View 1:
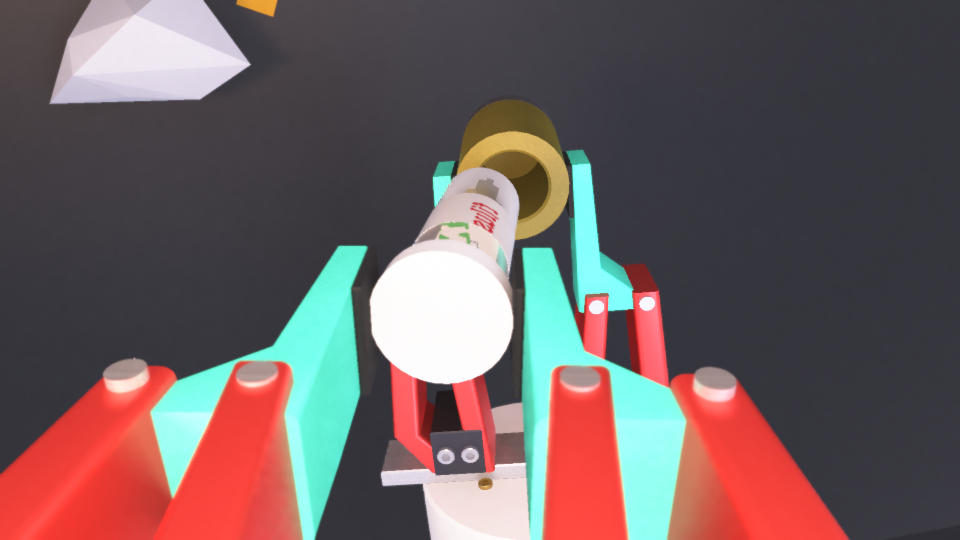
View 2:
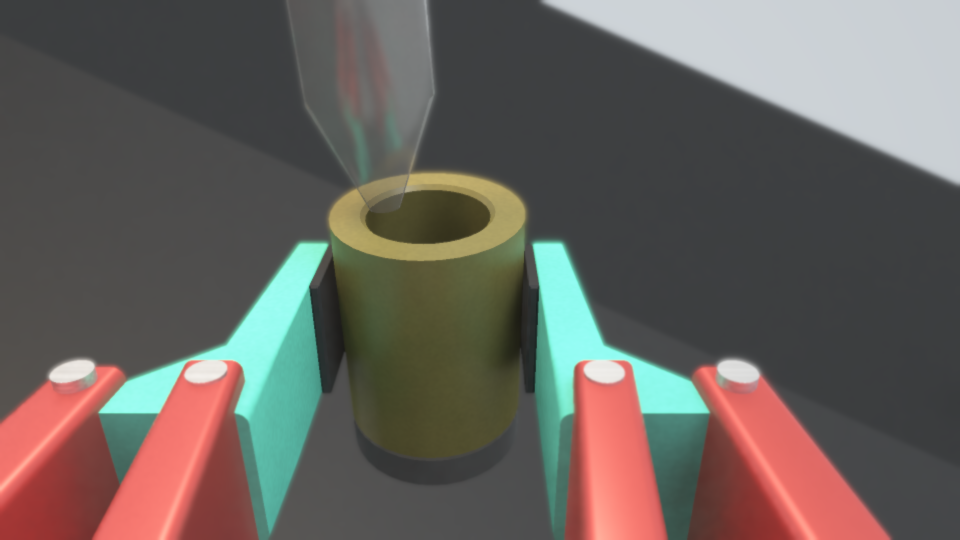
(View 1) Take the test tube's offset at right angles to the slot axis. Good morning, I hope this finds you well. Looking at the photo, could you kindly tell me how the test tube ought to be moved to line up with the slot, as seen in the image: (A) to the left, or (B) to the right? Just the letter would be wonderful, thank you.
B
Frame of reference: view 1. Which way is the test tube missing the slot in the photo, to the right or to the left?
It's missing it to the left.
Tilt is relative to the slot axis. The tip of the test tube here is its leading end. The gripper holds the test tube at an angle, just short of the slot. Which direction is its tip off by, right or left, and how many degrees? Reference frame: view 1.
Right, 4.2 degrees
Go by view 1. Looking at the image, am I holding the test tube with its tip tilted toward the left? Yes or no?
No
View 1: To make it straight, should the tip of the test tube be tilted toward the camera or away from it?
The tip should be tilted 4.9° toward the camera.
